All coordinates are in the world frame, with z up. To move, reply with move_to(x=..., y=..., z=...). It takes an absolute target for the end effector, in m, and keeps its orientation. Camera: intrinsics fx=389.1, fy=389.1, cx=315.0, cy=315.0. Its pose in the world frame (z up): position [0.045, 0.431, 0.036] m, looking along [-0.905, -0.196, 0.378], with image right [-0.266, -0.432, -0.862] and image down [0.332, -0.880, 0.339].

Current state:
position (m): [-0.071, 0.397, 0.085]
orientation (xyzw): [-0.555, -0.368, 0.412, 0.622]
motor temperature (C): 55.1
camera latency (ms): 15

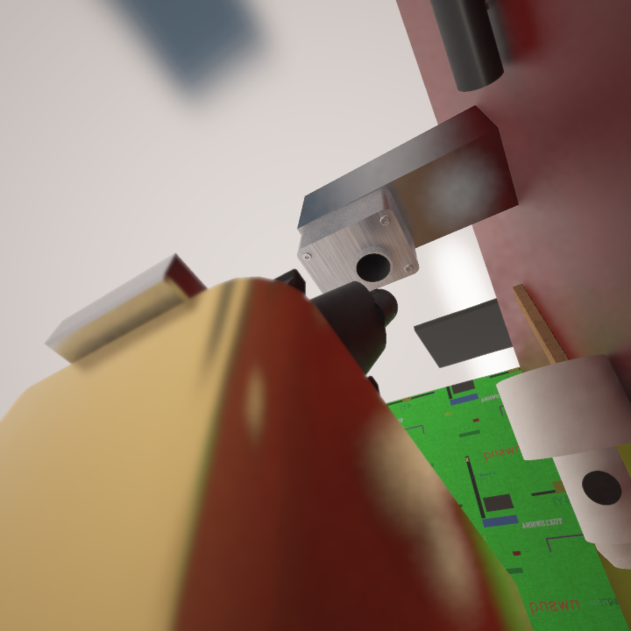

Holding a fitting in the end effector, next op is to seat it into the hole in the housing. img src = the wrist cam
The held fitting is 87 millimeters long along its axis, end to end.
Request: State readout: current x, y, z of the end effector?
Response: [-0.071, 0.397, 0.085]

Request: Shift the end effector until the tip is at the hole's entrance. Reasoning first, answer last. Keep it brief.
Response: Now at [-0.071, 0.397, 0.085]
Move by [-0.030, 0.014, 0.002]
x: -0.071 - 0.030 = -0.101
y: 0.397 + 0.014 = 0.411
z: 0.085 + 0.002 = 0.087
Answer: move_to(x=-0.101, y=0.411, z=0.087)
